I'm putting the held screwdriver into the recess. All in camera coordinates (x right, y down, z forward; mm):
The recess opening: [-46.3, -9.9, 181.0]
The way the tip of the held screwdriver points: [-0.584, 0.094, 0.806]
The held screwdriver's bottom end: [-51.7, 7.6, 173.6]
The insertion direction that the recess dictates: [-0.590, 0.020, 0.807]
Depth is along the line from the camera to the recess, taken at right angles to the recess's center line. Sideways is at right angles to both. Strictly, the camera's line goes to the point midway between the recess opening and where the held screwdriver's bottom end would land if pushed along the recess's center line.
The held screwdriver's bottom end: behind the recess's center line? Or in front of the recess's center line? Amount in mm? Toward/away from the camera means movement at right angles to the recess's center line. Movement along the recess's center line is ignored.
In front, 10.0 mm
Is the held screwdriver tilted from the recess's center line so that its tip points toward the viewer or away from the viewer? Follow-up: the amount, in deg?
0°
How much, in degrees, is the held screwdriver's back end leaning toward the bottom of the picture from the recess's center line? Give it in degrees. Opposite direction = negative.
-4
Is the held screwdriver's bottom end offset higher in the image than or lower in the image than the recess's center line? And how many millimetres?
Lower, 16.9 mm
